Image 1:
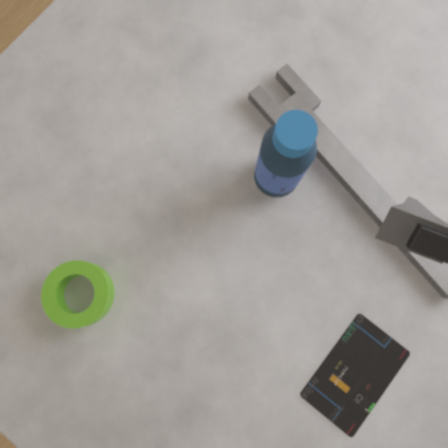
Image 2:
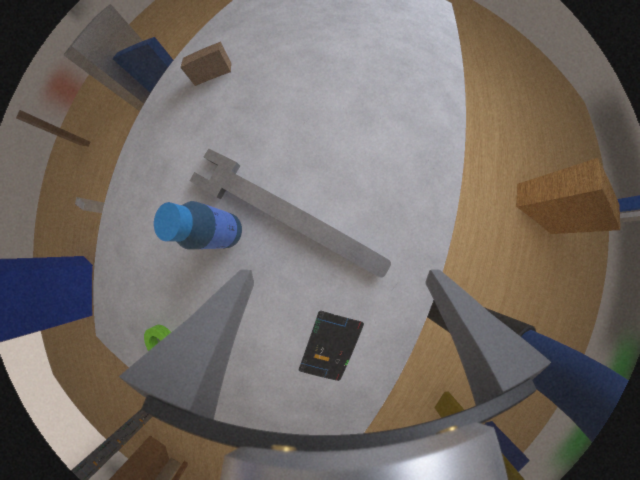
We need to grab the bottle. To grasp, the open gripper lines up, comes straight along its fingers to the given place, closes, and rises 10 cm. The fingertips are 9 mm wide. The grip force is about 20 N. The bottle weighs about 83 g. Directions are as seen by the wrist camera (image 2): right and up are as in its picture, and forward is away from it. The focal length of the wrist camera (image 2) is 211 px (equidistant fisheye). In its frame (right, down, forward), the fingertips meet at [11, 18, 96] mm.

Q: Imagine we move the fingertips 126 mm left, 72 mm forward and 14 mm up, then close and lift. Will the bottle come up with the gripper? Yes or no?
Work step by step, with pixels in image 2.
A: Open fingertips: [160, 243] and [233, 244]
Their height above the table: 58 mm
Way in: clear.
The fingers overlap it by 16 mm from their tips.
They meet a corner or a slope.
That's too steep for friction to hold.
Answer: No
